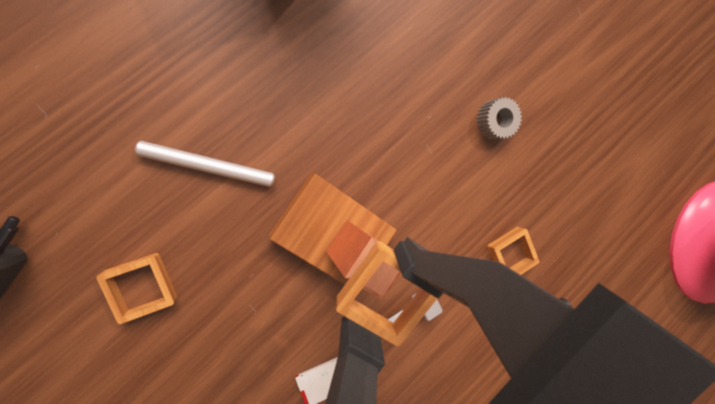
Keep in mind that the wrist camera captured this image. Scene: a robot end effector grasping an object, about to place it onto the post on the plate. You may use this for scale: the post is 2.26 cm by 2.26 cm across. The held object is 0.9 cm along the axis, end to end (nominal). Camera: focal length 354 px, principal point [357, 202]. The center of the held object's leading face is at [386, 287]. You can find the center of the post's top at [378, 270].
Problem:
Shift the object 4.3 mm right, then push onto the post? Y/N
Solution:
No. Swing the object's tail end 12 deg right and 8 deg up in the image, pivoting on its leading end. Then make that move, and push it straight on.
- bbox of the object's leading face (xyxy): [335, 239, 438, 332]
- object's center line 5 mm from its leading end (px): [388, 294]
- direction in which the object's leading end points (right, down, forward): [-0.05, -0.26, 0.97]
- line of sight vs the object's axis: 29 deg
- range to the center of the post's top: 17.0 cm
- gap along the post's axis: 23.3 mm
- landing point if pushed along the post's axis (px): [369, 270]
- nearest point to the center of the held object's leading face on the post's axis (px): [396, 287]
